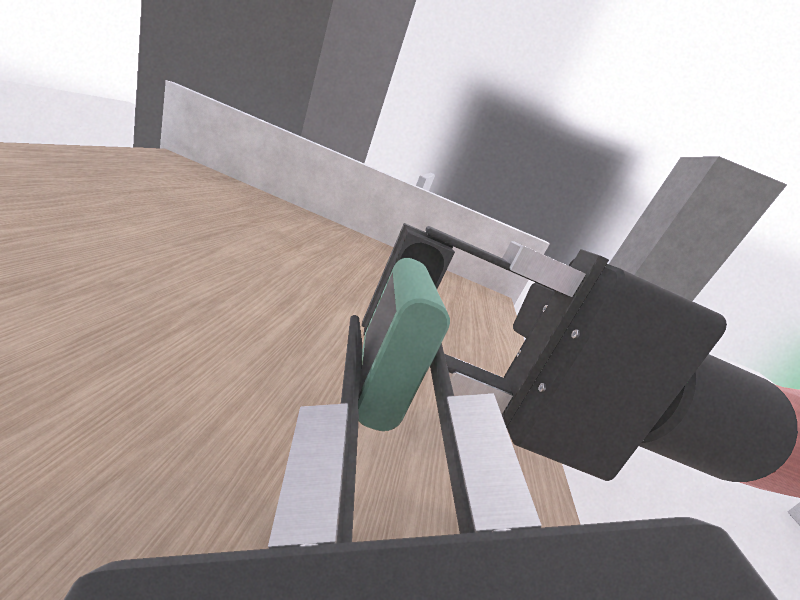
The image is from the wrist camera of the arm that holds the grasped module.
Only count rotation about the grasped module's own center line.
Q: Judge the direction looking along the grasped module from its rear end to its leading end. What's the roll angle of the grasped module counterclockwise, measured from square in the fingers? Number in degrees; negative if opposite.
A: -26

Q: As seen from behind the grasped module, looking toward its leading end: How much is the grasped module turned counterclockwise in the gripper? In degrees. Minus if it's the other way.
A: -26

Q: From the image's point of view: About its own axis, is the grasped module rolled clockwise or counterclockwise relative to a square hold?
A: Clockwise
